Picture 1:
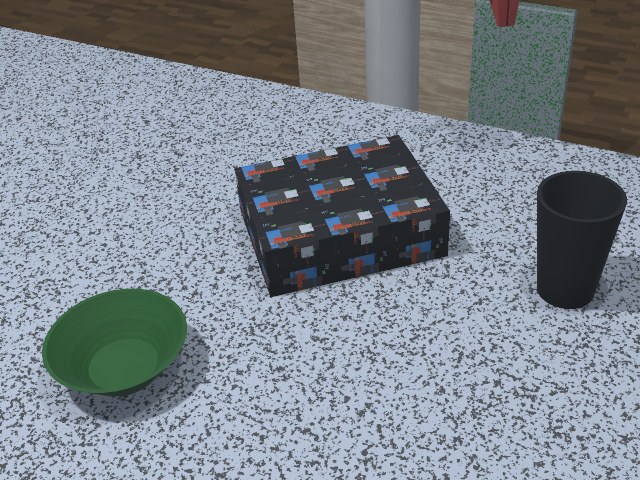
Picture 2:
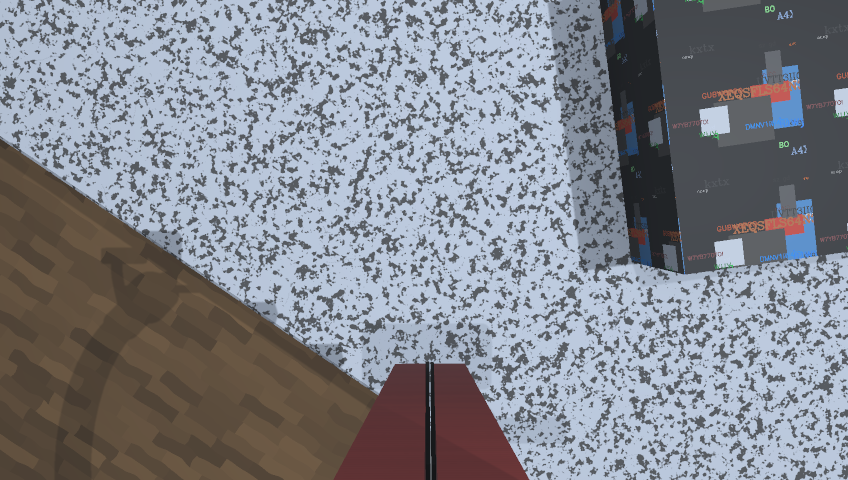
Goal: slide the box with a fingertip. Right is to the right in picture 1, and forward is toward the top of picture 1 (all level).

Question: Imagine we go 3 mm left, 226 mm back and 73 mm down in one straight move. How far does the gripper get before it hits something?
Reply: About 191 mm
